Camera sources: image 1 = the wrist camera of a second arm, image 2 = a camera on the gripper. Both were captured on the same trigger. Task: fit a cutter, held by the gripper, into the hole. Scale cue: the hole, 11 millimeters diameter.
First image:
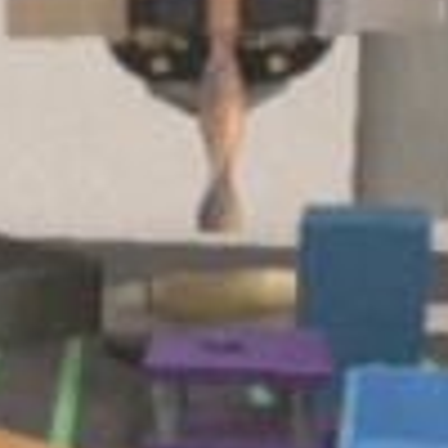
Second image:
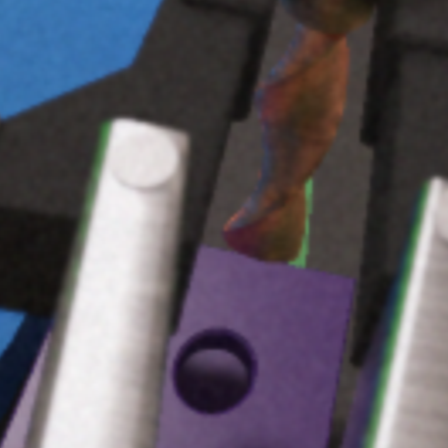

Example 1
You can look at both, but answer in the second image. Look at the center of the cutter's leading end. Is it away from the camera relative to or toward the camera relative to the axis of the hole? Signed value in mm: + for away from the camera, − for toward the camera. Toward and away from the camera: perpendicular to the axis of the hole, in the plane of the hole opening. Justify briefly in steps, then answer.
The second image: lower end at (261, 243), hole at (215, 370)
The first image: lower end at (218, 231), hole at (223, 346)
Let g be the gap along the axis, d the offset away from the second image's camera, and s the offset to the right in the second image
s ≈ 1.8 mm
In the second image it looks 14.8 mm out along the axis: 0.46 g + 0.89 d - 0.01 s = 14.8
In the first image it looks 27.0 mm out along the axis: 0.97 g - 0.23 d = 27.0
Solving: g = 28.3 mm, d = 2.0 mm
Final answer: 2.0

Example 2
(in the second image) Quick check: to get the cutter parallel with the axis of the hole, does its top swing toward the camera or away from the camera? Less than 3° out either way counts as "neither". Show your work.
If it were straight, the cutter would be seen about 33° from end-on
It's seen about 33° from end-on
Its top leans 33 - 33 = 0°
Final answer: neither
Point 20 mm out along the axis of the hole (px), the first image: (225, 264)
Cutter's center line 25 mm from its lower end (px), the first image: (220, 123)
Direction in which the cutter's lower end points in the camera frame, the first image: [0.02, 0.97, 0.25]
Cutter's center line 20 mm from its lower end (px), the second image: (287, 146)
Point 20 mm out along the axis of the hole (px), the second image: (235, 290)
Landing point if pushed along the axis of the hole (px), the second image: (231, 358)
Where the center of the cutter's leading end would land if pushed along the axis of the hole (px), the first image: (215, 347)
